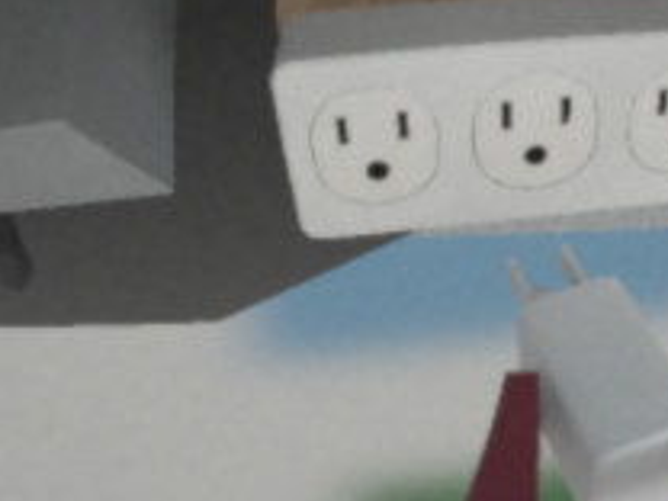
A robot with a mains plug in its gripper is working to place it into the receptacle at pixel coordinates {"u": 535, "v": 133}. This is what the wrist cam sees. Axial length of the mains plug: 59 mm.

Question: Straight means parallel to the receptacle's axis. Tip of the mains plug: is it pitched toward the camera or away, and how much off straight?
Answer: Toward, 4.0°
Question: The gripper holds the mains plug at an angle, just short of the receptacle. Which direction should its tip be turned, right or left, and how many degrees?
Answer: Right, 10.3 degrees
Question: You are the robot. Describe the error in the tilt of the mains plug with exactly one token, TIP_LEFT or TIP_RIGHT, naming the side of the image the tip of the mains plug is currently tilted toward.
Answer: TIP_LEFT
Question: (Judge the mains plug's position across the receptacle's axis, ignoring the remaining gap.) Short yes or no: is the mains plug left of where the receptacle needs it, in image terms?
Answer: Yes
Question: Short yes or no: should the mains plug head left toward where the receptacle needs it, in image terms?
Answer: No
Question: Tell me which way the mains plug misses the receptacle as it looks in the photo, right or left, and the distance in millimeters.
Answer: Left, 8.6 millimeters
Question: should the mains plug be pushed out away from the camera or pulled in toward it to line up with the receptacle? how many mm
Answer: pulled in toward the camera, 33.7 mm
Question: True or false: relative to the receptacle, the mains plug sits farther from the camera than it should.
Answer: True
